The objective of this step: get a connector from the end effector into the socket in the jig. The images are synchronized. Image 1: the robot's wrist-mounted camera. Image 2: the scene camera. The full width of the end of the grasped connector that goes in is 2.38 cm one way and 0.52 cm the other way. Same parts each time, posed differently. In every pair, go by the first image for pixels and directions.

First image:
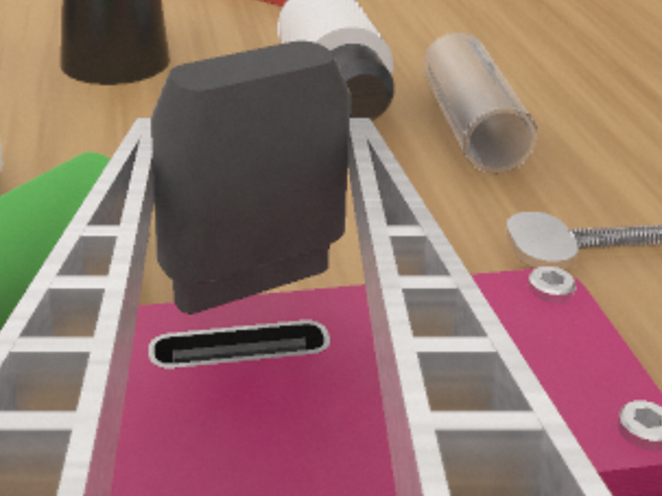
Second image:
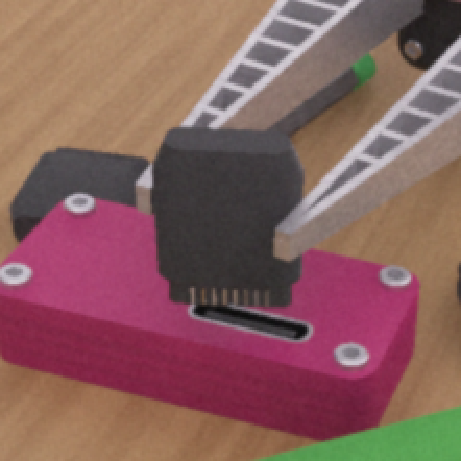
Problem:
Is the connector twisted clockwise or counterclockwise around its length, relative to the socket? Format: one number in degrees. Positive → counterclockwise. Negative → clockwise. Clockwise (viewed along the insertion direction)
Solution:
18
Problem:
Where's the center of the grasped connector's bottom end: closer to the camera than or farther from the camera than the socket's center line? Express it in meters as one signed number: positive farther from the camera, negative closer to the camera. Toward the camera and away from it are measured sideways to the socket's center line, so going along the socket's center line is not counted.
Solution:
0.004
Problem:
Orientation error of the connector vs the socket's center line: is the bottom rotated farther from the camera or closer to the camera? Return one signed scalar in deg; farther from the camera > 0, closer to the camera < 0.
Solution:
0
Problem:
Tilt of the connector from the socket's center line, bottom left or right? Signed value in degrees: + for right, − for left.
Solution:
0
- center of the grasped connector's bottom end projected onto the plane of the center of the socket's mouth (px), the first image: (253, 324)

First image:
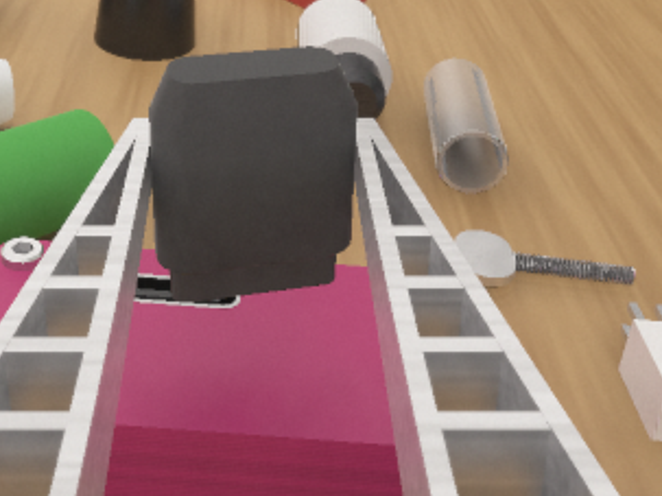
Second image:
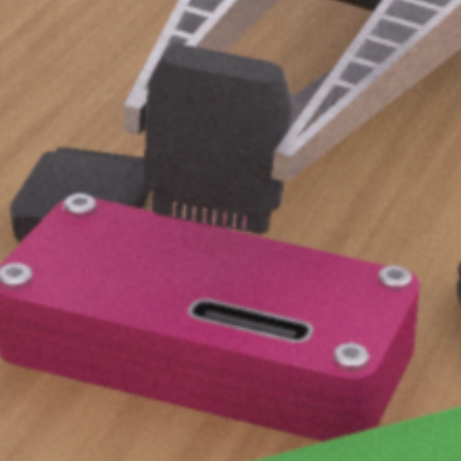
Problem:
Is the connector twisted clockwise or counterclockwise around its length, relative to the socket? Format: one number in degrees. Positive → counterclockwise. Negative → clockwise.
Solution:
12
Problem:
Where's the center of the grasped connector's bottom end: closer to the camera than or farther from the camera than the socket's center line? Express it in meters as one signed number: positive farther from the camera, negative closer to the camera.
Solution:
-0.013
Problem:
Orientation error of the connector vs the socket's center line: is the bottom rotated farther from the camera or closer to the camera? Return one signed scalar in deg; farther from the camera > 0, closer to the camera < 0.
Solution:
0
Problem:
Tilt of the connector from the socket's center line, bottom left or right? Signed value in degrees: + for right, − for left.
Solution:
6
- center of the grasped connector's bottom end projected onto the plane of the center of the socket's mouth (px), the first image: (245, 353)

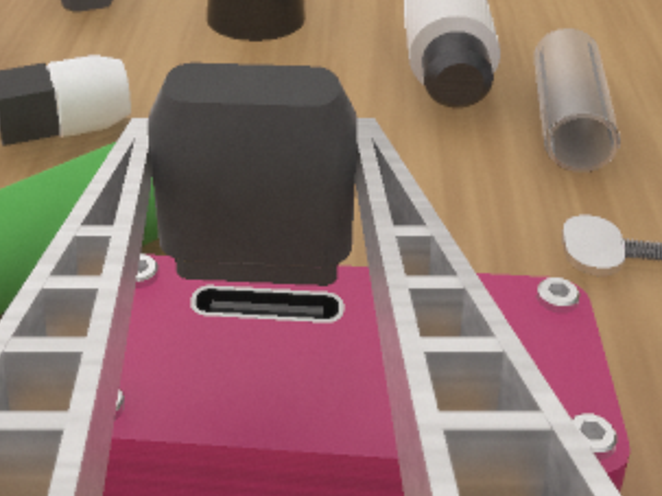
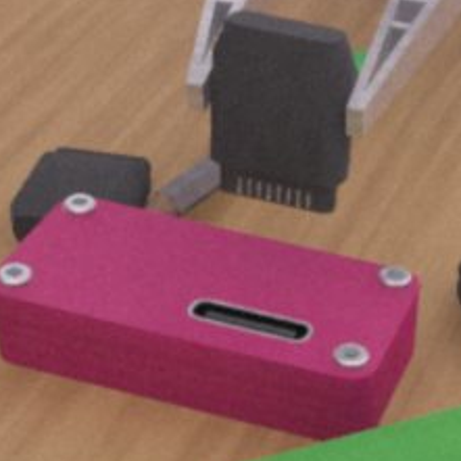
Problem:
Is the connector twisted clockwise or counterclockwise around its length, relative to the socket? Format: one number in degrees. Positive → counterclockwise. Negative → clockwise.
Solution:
1
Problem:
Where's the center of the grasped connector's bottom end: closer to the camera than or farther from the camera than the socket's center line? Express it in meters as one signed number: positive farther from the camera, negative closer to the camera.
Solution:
-0.015
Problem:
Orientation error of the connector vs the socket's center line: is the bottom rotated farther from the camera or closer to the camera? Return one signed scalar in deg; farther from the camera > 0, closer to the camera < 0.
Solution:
6
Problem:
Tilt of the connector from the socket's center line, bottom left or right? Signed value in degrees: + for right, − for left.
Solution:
1
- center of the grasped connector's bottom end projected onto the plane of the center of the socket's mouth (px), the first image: (257, 369)

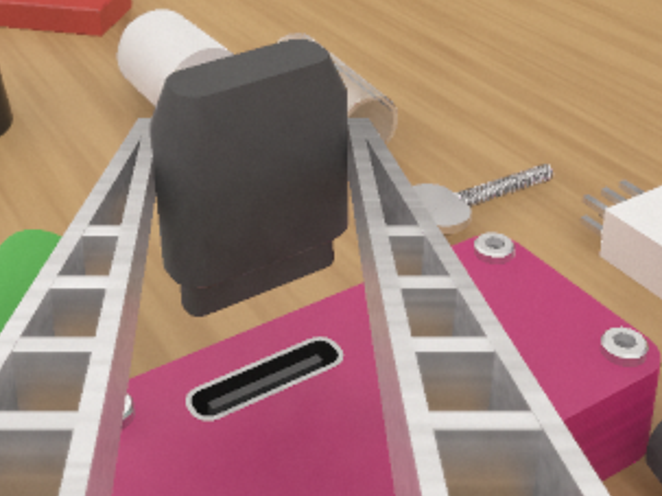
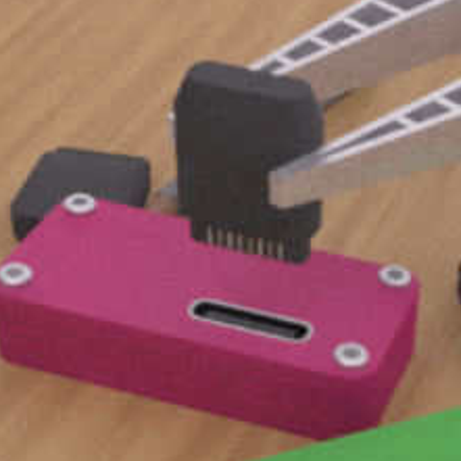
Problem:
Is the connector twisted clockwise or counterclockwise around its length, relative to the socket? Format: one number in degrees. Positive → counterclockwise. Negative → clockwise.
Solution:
0
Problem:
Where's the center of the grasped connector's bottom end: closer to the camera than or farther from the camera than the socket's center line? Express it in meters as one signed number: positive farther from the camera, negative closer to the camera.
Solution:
0.000
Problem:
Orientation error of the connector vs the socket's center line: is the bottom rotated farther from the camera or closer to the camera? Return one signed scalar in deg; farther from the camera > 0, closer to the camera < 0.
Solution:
0
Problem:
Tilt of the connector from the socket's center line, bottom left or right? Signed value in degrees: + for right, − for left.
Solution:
0
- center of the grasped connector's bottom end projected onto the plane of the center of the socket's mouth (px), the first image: (264, 376)

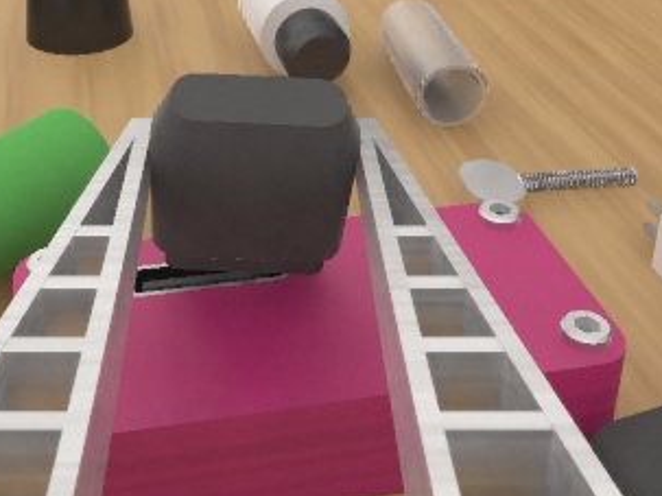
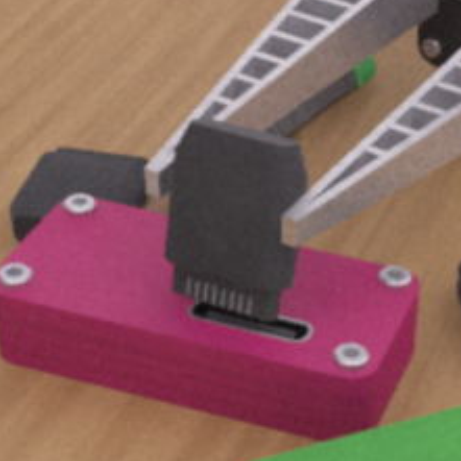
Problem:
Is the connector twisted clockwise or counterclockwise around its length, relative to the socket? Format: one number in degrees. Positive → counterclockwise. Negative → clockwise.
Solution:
-11
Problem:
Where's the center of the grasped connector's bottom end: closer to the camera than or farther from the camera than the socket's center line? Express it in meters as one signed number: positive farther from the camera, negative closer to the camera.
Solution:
0.001
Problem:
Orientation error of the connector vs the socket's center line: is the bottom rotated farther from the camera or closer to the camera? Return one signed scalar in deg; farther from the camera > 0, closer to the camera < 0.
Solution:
20
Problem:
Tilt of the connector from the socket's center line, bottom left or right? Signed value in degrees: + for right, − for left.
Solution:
-3
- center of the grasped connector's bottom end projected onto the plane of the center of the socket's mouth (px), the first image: (244, 270)

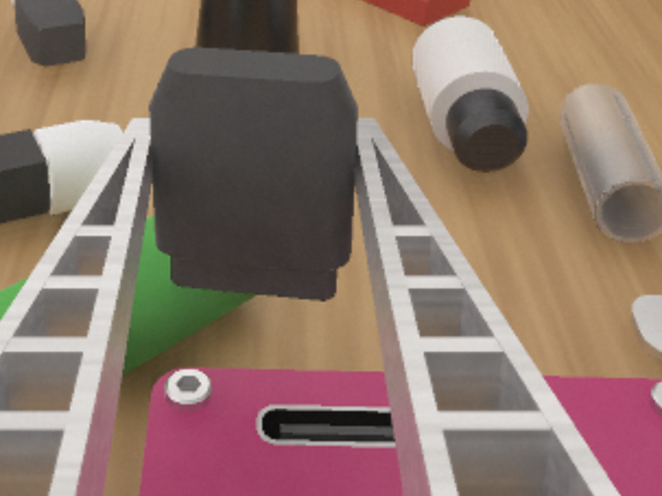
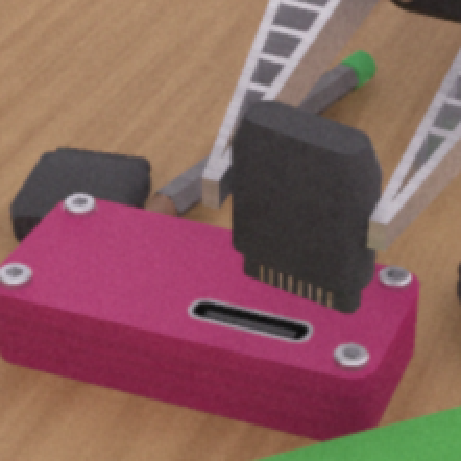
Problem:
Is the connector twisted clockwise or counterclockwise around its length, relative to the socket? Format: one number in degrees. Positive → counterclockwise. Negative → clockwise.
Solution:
-9
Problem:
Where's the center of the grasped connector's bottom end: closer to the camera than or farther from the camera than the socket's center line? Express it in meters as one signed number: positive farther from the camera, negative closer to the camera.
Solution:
0.008
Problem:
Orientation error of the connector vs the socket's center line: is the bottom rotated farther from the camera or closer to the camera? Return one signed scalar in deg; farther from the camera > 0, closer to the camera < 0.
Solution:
-3
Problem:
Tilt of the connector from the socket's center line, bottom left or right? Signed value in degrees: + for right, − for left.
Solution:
2
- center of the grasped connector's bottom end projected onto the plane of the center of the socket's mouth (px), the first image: (249, 375)
